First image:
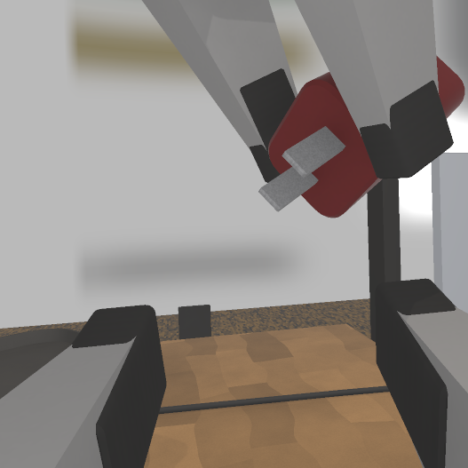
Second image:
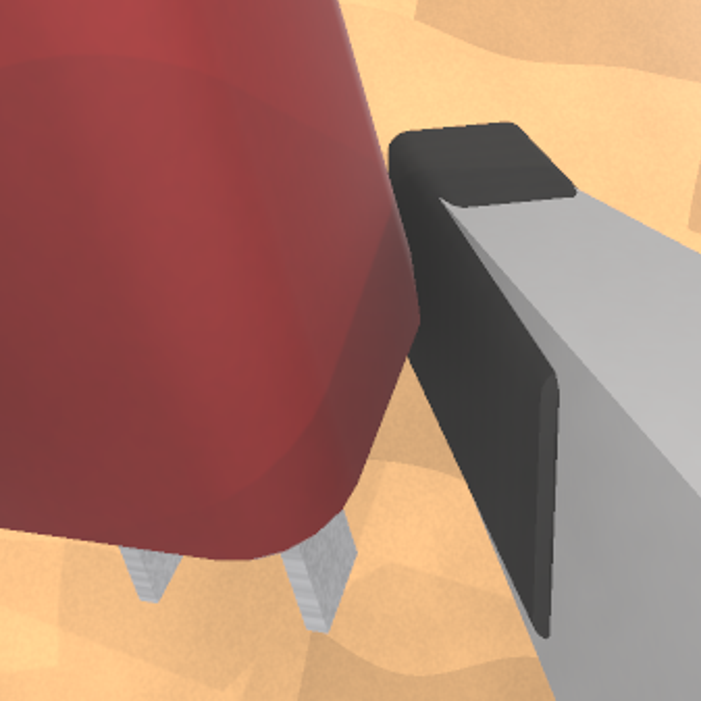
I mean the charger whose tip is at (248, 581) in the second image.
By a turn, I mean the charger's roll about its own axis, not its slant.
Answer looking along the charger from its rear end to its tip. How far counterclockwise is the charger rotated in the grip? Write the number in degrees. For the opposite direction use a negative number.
-31
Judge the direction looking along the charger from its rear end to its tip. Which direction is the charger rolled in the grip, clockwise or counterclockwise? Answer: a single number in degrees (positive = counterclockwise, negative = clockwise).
-31
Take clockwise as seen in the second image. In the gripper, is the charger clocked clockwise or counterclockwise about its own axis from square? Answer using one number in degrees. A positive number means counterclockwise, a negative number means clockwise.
-31
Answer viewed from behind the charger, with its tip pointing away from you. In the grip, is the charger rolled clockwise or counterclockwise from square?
Clockwise
